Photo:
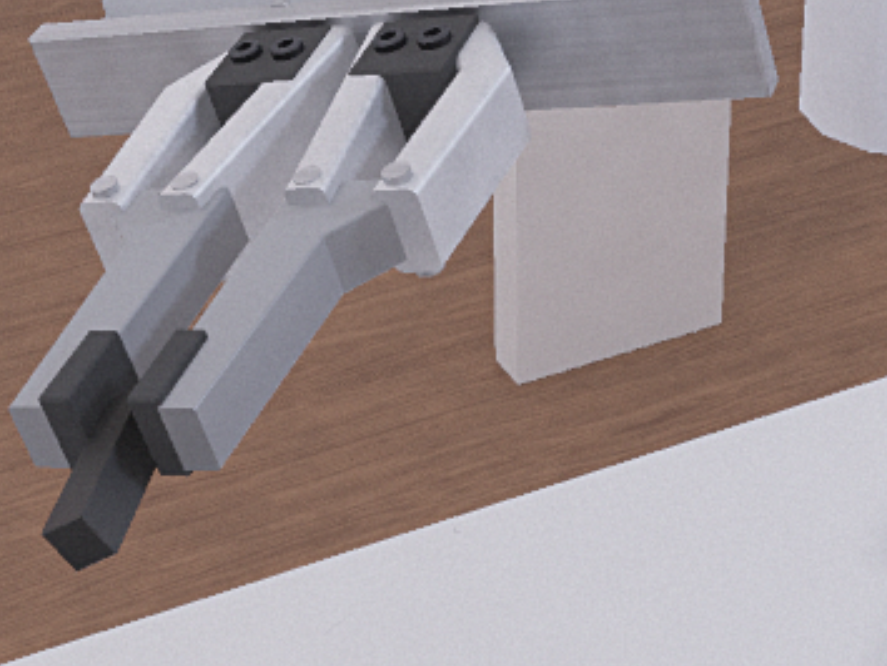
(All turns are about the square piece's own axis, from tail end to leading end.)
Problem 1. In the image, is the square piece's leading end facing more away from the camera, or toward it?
toward

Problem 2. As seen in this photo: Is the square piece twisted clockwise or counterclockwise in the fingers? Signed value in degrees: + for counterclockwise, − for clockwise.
20

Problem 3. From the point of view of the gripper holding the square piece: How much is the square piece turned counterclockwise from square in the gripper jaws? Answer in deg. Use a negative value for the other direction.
-20

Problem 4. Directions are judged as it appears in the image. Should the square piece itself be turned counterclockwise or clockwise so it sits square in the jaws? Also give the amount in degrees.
clockwise, 20°
